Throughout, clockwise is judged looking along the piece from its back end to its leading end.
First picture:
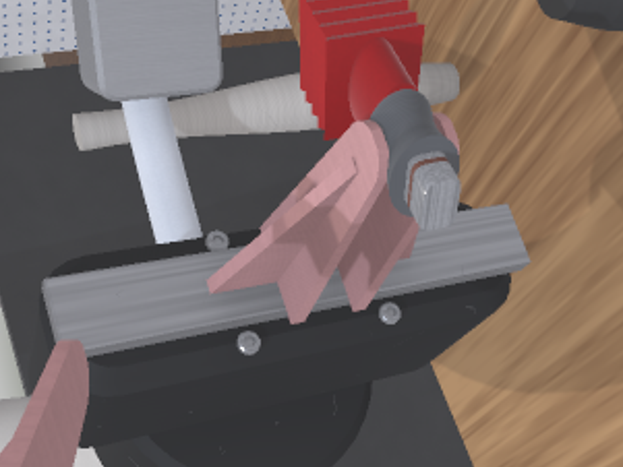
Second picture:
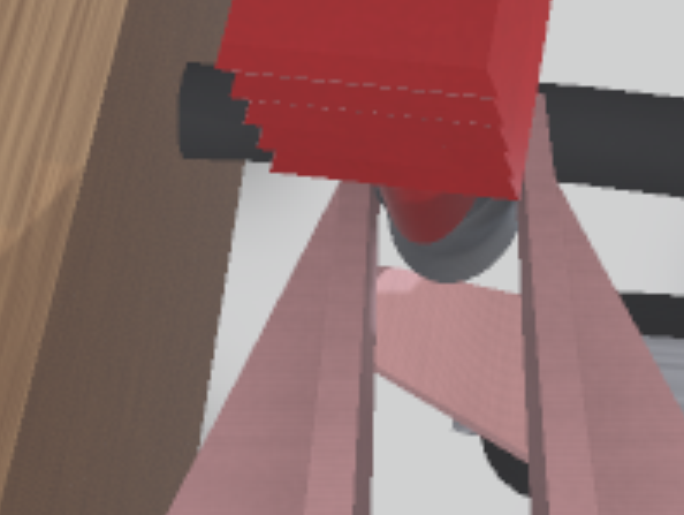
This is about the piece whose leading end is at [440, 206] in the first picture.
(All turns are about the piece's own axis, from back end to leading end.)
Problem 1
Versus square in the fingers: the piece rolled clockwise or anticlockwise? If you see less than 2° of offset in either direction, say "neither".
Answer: clockwise
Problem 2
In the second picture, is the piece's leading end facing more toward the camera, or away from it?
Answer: away
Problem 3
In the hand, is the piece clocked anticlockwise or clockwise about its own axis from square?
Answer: clockwise
